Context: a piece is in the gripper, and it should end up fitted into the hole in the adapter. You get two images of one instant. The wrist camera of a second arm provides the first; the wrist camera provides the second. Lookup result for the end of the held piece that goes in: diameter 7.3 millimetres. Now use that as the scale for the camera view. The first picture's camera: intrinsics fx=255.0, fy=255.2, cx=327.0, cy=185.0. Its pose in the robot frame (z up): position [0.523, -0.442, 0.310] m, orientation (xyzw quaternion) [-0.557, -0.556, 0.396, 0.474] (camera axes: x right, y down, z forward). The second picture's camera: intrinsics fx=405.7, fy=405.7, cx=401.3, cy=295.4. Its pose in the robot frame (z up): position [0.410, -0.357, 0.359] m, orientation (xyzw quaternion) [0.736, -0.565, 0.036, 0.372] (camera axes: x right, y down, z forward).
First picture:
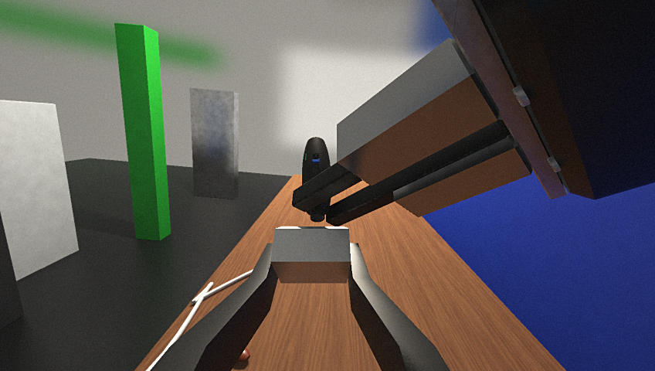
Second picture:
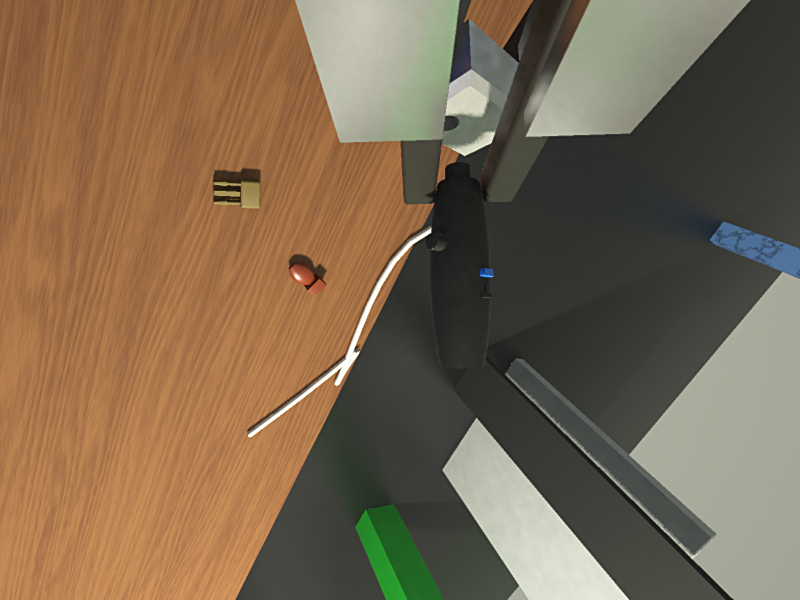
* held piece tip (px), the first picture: (317, 218)
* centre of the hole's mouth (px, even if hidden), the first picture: (325, 241)
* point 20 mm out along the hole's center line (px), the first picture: (325, 205)
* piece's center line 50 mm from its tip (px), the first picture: (316, 150)
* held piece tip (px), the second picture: (457, 167)
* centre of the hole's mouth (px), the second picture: (445, 123)
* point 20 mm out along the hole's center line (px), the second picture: (448, 189)
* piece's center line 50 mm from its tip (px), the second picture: (461, 343)
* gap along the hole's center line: 12.0 mm
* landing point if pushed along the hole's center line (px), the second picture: (456, 128)
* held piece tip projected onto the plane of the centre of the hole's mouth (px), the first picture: (316, 241)

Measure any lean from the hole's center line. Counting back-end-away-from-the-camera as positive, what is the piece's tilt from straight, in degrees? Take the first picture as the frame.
3 degrees

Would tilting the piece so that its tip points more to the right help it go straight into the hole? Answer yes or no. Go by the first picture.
no

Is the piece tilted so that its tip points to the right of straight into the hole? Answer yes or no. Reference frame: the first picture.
yes

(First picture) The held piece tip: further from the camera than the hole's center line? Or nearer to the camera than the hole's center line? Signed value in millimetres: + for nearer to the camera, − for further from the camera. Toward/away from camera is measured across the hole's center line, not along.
0.3

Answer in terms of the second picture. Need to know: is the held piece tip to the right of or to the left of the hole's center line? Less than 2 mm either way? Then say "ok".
right

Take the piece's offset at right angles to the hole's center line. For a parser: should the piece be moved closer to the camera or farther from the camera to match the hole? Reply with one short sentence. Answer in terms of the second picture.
It should be moved closer to the camera.

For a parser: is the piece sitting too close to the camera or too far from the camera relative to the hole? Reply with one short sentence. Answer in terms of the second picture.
It is too far from the camera.
